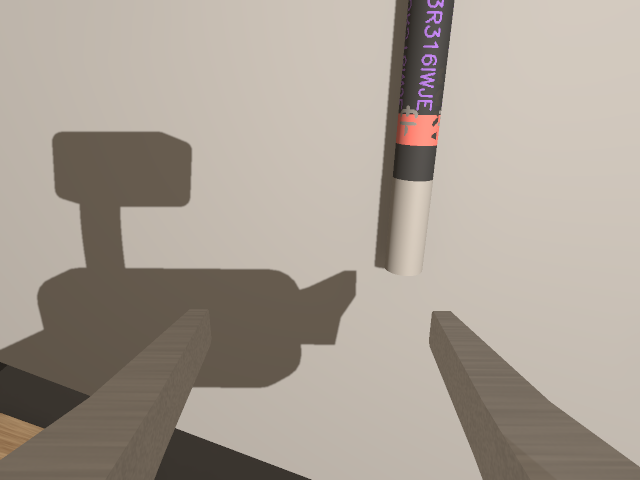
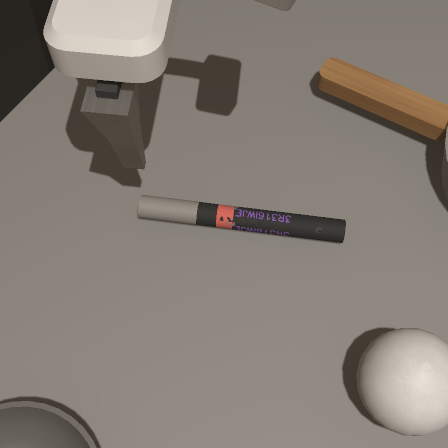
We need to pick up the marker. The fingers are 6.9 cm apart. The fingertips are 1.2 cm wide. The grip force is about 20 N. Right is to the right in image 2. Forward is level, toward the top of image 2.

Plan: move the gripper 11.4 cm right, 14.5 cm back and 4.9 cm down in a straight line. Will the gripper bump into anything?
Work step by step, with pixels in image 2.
Path of the gripper's tip: (145, 117) to (329, 361)
Height above the table: 6.2 cm to 1.2 cm
Nothing is in the way.
Answer: No
